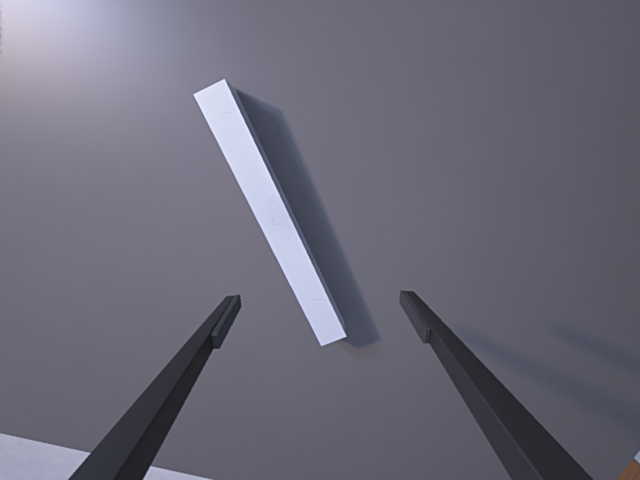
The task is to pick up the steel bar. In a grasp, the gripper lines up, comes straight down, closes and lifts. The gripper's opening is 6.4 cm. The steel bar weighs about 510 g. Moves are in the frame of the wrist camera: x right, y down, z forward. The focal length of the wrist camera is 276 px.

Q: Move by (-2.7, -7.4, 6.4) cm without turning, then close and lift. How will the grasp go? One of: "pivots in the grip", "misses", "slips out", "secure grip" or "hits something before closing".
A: pivots in the grip

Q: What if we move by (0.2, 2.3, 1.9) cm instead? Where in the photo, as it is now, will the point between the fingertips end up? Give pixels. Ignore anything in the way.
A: (323, 339)

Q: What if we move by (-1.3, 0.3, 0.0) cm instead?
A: (288, 304)

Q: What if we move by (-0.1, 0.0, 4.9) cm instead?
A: (318, 280)

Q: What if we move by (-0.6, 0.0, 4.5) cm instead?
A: (310, 281)

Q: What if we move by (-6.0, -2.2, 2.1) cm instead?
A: (195, 242)

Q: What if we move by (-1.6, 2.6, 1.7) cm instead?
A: (285, 345)

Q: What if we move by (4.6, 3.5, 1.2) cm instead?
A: (422, 370)
